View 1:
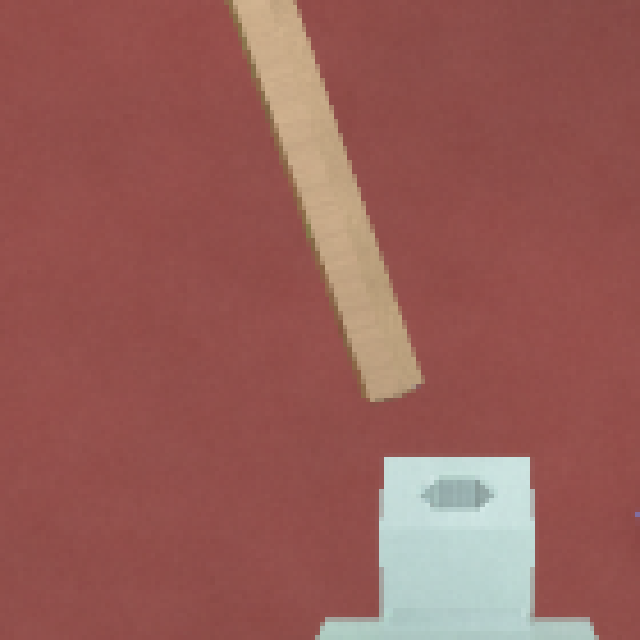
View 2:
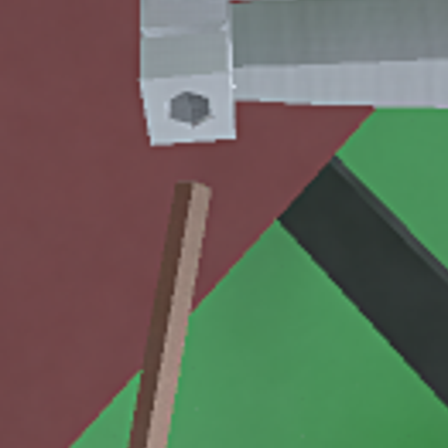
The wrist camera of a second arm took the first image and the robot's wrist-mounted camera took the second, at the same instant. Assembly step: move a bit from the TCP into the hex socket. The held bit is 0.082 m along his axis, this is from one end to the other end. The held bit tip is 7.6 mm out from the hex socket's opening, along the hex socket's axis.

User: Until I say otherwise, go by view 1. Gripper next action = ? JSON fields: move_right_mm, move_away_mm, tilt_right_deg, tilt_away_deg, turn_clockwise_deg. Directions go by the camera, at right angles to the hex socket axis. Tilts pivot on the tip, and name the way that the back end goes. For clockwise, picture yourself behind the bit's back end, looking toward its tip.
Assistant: {"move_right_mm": 4.3, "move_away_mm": -0.1, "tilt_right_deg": 18, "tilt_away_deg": -13, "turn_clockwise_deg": -9}

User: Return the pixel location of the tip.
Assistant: (393, 392)

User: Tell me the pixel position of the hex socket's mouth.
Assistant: (457, 491)

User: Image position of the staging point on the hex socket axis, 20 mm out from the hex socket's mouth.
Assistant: (457, 223)

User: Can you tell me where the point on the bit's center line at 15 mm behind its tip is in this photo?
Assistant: (323, 184)

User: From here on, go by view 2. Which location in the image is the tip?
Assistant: (193, 188)

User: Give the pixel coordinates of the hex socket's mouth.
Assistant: (188, 109)

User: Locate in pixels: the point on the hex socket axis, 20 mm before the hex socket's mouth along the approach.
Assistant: (190, 253)

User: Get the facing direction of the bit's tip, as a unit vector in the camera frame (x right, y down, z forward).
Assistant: [0.17, -0.96, 0.24]

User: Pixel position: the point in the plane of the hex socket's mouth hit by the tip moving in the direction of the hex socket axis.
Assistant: (192, 136)

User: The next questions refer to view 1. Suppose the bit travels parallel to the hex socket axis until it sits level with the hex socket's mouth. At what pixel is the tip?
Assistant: (395, 491)

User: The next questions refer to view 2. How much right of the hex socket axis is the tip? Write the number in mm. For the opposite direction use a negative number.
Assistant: 0.4

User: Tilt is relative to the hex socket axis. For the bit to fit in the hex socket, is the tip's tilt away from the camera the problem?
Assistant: No

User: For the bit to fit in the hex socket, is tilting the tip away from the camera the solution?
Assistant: Yes
